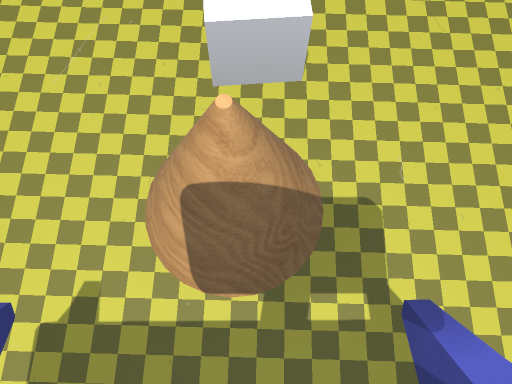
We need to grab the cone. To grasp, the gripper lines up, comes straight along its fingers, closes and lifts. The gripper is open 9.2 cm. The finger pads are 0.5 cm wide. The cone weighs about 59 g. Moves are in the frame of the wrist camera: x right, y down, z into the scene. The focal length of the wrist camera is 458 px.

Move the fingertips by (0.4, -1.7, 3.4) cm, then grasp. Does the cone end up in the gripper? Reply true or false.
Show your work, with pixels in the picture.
Open fingertips: (83, 224) and (379, 223)
Their height above the table: 3.2 cm
Way in: clear.
The fingers overlap it by 0.4 cm from their tips.
They meet a corner or a slope.
That's too steep for friction to hold.
Answer: false

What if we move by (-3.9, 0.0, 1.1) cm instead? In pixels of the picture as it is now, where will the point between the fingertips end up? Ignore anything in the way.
(64, 297)

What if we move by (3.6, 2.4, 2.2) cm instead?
(341, 371)
